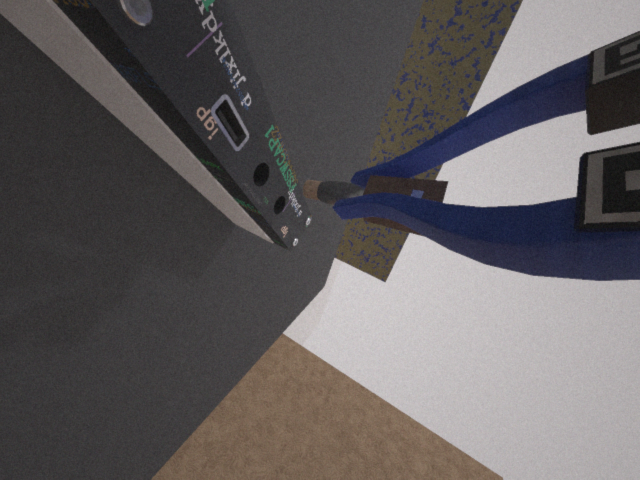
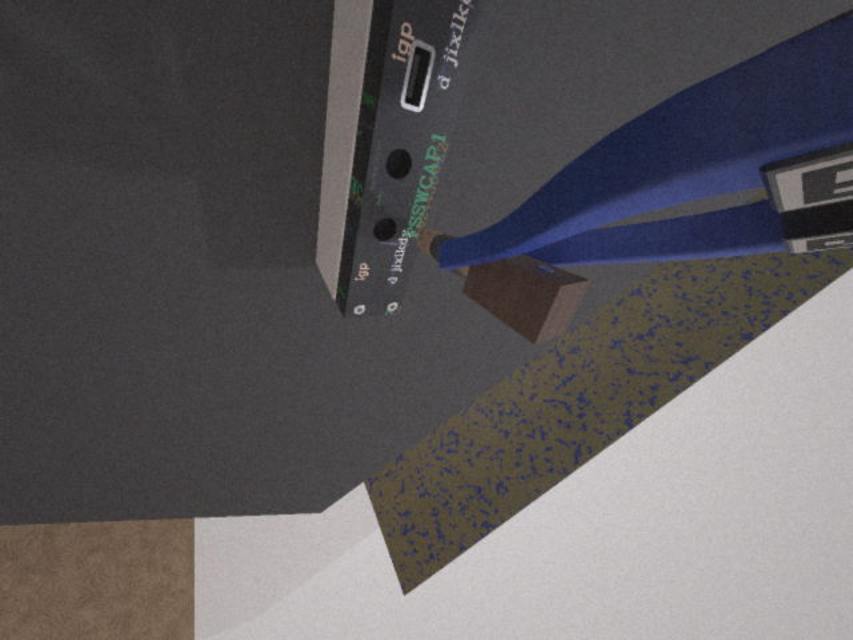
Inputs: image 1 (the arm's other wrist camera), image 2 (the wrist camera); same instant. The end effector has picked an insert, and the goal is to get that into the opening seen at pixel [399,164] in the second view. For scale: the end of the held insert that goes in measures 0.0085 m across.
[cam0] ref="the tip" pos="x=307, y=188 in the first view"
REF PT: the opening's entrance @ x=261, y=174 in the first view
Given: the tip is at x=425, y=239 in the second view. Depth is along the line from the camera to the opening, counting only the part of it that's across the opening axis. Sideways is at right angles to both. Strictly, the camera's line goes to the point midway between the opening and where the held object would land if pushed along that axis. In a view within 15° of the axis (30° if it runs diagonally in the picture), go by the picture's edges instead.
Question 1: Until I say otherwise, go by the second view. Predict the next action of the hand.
Tilt the insert's rear end 11° toward the bottom of the picture, pivoting on its tip. Move the insert 12.2 mm toward the top of the picture and 21.4 mm nearer to the camera. Then guide it straight in.
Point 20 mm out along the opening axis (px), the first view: x=306, y=192
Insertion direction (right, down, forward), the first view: [-0.86, -0.41, 0.30]
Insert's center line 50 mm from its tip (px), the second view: x=540, y=300
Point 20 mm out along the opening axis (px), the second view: x=428, y=187
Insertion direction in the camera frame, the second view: [-0.47, -0.64, 0.61]
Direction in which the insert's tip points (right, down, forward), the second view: [-0.60, -0.49, 0.63]
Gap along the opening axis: 8.1 mm
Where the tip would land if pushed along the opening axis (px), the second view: x=415, y=228
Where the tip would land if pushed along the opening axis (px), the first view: x=293, y=183
